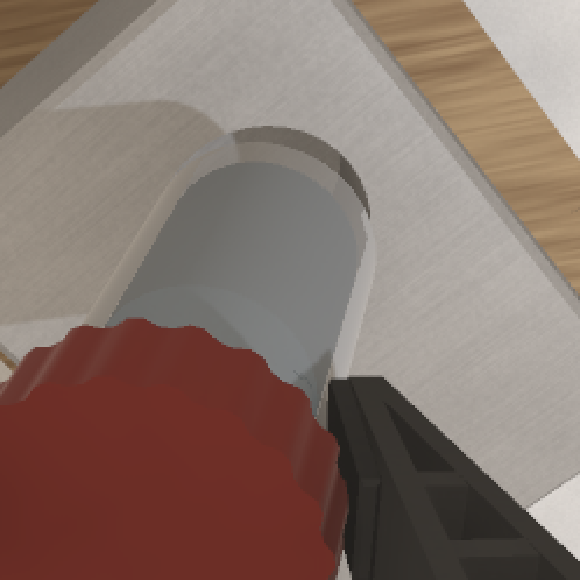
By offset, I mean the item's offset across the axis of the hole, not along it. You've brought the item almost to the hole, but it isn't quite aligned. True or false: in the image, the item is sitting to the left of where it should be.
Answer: True
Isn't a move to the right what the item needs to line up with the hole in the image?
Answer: Yes
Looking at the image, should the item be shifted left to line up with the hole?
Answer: No
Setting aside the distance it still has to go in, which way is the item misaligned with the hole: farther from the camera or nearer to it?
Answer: Nearer
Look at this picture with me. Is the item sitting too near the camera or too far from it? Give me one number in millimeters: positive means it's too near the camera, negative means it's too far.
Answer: +5.1 mm
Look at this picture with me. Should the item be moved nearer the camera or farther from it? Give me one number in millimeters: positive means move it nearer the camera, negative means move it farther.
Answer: -5.1 mm
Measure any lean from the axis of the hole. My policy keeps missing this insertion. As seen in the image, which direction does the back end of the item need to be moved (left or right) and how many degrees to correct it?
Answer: Right, 16 degrees
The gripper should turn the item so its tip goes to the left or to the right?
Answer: So the tip goes to the left.
